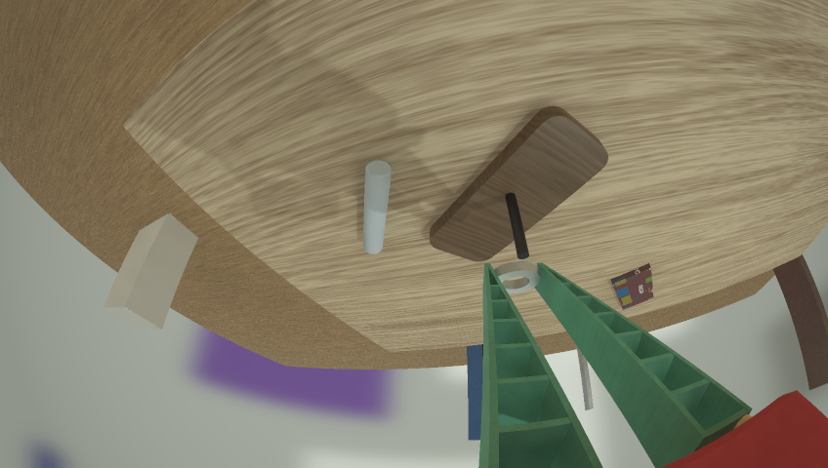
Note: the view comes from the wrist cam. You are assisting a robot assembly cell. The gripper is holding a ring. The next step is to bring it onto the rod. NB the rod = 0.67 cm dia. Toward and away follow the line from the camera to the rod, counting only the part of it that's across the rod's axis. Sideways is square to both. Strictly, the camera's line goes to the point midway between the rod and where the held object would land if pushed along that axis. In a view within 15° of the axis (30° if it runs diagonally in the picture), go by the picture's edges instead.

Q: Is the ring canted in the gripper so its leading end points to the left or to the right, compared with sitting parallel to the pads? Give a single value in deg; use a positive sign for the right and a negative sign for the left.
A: 0
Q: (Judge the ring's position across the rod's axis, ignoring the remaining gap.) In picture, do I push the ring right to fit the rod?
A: Yes
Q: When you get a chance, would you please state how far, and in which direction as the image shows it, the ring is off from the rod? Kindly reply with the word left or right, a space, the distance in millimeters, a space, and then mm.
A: left 6.5 mm
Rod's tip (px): (523, 256)
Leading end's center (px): (514, 273)
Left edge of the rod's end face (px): (517, 257)
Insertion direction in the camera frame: [0.03, -0.80, 0.61]
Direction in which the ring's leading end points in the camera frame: [0.03, -0.81, 0.58]
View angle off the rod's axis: 59°
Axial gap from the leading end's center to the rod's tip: 10.8 mm
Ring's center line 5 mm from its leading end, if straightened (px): (515, 282)
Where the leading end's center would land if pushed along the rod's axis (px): (511, 256)
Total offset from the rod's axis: 6.7 mm
